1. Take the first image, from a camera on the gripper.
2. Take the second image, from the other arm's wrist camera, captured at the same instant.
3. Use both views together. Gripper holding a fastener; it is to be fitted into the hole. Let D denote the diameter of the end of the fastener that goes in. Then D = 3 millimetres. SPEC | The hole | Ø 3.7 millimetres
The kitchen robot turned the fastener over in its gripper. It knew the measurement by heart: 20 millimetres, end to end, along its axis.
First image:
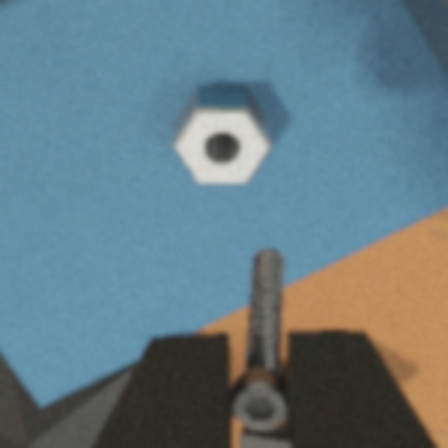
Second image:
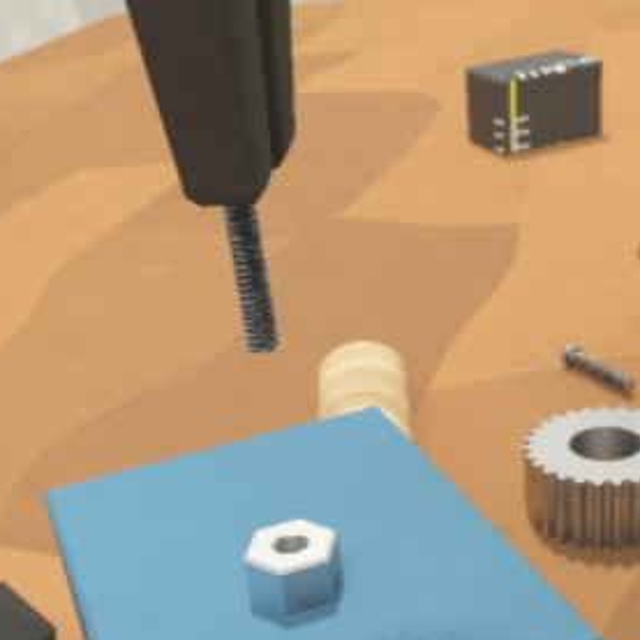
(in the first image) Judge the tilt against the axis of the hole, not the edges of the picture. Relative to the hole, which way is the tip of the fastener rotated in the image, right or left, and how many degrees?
Right, 4 degrees
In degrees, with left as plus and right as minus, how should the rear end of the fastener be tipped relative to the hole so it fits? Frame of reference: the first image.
-4°
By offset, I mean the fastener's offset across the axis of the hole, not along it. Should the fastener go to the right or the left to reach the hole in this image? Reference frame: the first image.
The left
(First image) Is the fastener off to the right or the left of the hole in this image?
The right
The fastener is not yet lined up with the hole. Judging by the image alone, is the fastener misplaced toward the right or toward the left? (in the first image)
Toward the right
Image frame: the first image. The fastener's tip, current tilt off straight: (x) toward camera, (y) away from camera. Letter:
x
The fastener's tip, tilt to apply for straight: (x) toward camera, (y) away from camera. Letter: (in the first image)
y
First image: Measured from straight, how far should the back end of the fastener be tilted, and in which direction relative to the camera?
2°, toward the camera
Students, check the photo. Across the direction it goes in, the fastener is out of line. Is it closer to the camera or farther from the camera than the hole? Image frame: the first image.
Closer
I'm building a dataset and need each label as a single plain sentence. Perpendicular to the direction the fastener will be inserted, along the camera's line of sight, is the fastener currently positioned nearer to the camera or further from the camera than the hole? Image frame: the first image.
It is positioned nearer to the camera.
